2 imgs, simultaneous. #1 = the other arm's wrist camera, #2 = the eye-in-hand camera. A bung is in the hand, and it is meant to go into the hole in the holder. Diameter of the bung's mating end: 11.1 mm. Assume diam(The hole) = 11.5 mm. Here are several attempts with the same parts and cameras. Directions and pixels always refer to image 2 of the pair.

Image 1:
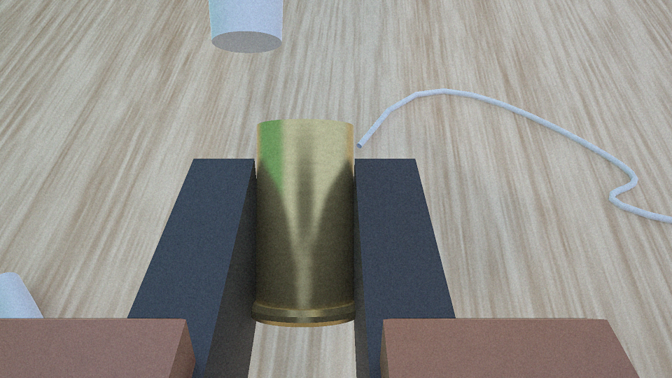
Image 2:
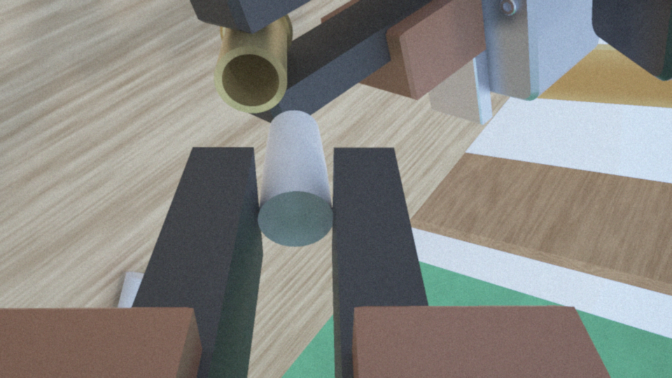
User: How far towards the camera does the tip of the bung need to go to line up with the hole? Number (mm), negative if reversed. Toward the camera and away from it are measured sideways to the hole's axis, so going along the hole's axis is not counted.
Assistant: 4.9
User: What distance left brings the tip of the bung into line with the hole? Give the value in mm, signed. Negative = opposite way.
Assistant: 8.9
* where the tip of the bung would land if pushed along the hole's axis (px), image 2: (293, 105)
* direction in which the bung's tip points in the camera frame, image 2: [-0.07, -0.63, 0.78]
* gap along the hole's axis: 10.8 mm

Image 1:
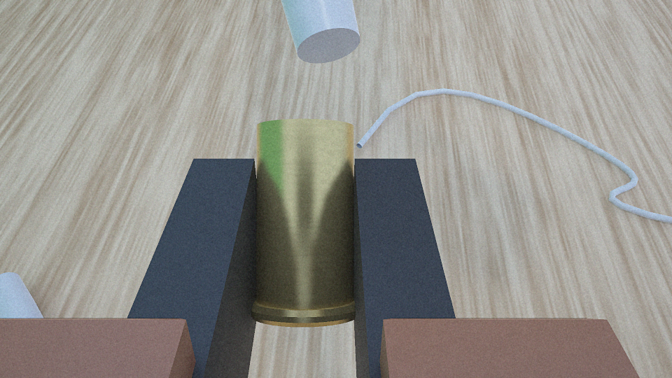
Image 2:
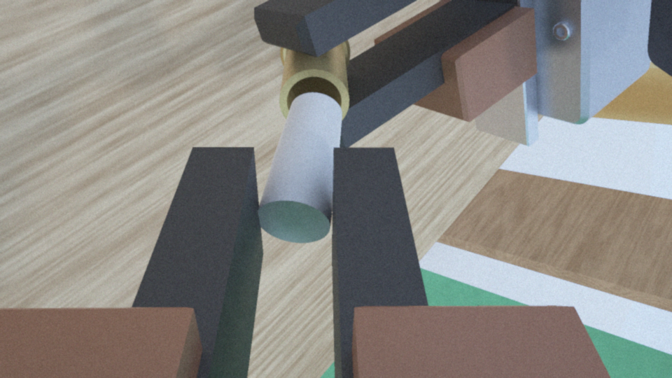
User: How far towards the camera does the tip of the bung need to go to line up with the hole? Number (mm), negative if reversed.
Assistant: -3.9
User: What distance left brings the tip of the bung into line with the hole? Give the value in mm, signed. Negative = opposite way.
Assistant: 0.4
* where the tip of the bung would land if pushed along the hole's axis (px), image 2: (316, 85)
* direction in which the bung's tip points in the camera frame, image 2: [0.13, -0.78, 0.61]
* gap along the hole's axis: 11.7 mm
